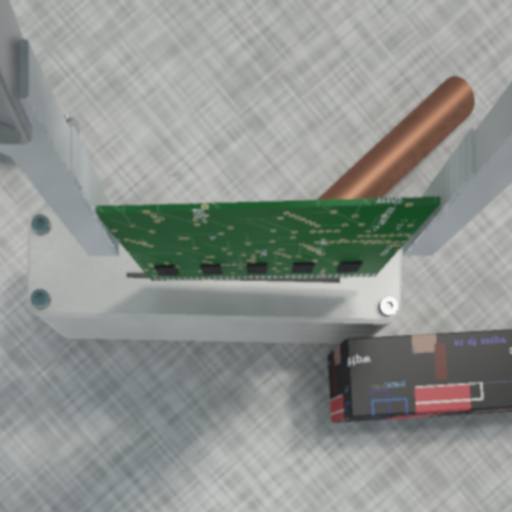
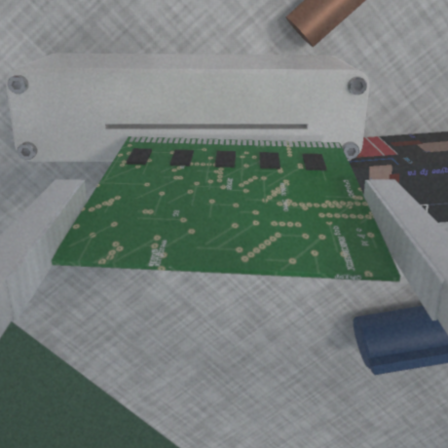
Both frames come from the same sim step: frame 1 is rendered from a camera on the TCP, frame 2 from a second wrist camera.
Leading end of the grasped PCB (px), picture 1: (261, 276)
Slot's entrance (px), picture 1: (233, 277)
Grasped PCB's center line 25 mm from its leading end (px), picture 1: (262, 252)
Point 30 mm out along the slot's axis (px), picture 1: (238, 238)
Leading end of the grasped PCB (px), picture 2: (232, 141)
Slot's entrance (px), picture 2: (207, 126)
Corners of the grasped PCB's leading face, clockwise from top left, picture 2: (132, 136), (335, 142), (334, 146), (133, 140)
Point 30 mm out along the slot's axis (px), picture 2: (205, 162)
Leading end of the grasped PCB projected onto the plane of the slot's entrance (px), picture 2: (231, 132)
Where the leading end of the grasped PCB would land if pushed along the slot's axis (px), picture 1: (259, 285)

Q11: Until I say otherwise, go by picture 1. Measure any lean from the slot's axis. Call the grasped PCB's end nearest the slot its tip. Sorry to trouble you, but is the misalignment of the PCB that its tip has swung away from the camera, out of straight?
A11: Yes

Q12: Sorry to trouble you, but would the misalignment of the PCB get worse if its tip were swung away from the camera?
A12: Yes

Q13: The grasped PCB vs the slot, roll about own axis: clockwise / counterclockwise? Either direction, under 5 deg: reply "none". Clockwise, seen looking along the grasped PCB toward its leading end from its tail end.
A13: none

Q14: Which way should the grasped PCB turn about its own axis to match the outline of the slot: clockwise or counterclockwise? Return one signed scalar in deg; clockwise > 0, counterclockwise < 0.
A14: 1

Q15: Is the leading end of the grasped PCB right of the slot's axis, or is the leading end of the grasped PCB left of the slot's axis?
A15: Right

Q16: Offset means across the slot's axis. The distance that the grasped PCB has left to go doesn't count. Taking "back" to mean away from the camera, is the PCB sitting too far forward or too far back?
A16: too far forward

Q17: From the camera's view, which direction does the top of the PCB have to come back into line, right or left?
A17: Right
